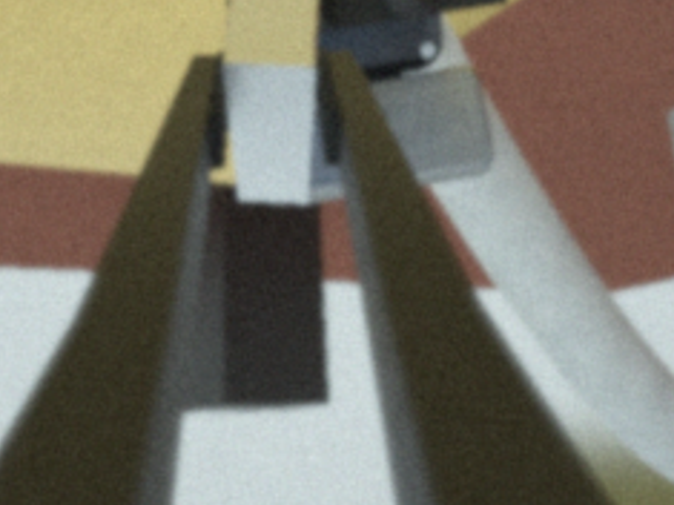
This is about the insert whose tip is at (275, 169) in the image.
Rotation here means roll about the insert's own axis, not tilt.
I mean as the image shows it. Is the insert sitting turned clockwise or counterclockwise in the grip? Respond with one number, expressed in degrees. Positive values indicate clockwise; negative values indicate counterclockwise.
5
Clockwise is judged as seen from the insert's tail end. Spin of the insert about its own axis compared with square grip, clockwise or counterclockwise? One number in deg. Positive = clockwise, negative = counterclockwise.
5
